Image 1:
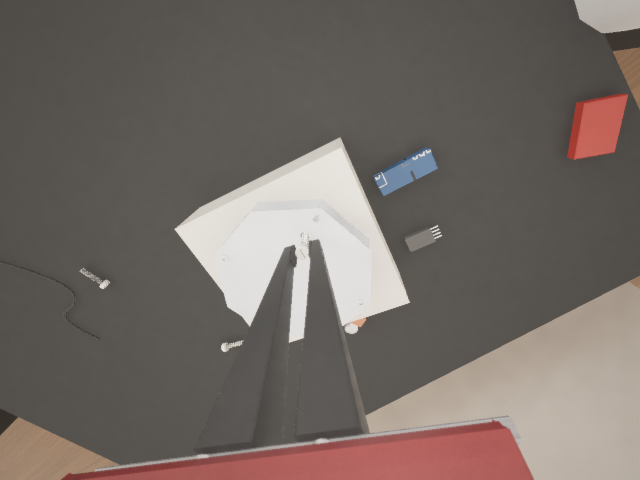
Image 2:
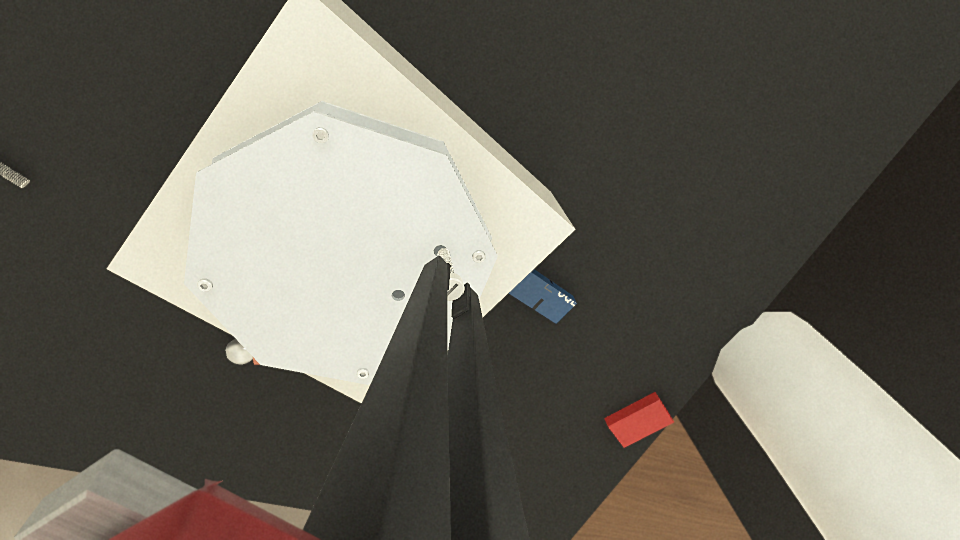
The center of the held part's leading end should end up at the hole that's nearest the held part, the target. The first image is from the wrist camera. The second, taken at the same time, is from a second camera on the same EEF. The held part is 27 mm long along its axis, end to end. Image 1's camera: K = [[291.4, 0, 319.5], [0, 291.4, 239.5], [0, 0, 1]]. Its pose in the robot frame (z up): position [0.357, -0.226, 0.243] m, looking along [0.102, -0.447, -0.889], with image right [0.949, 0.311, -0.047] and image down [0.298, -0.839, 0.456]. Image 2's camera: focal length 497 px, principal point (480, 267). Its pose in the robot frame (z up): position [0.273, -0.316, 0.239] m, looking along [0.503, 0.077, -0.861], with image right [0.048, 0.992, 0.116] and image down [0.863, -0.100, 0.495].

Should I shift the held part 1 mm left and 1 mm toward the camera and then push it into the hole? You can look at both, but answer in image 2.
Not yet. Swing the held part's rear end 3° left, pivoting on its tip. Then make that move, and slide it straight in.
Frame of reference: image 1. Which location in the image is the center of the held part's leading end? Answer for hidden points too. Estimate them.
(306, 235)
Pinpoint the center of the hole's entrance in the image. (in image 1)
(304, 235)
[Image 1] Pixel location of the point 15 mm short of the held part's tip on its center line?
(304, 244)
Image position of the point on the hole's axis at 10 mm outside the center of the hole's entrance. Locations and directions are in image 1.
(302, 242)
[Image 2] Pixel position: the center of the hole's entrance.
(440, 251)
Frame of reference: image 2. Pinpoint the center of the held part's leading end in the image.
(443, 253)
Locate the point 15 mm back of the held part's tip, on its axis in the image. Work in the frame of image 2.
(447, 272)
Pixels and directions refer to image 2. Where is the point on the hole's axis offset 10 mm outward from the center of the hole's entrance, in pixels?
(441, 263)
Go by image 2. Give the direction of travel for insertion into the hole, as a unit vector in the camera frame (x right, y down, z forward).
[-0.12, -0.49, 0.86]
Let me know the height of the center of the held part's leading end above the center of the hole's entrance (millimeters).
0
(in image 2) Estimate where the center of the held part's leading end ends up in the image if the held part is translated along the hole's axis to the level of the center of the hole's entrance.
(443, 253)
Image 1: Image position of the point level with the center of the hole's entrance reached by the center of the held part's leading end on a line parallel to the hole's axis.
(306, 234)
